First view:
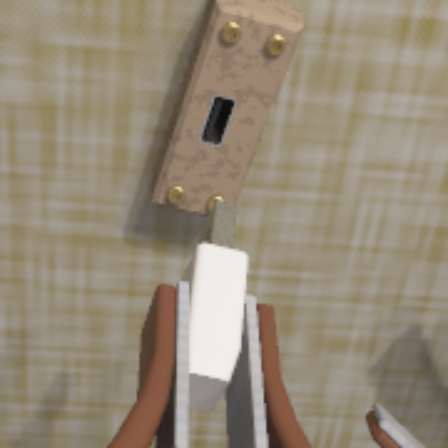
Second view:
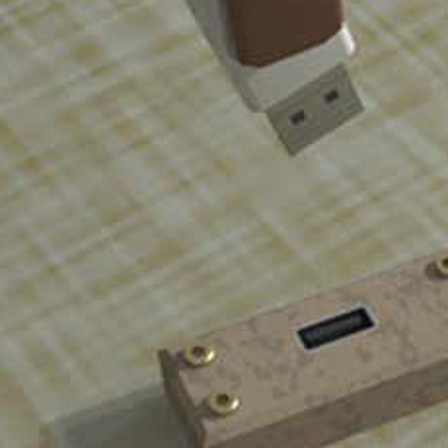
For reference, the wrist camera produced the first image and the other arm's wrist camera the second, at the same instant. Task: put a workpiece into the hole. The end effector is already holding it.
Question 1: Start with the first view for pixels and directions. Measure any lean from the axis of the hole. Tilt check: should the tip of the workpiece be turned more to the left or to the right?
left
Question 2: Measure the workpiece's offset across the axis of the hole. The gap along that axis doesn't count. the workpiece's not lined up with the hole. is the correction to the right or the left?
to the right
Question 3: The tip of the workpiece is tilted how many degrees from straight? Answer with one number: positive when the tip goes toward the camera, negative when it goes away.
+16°
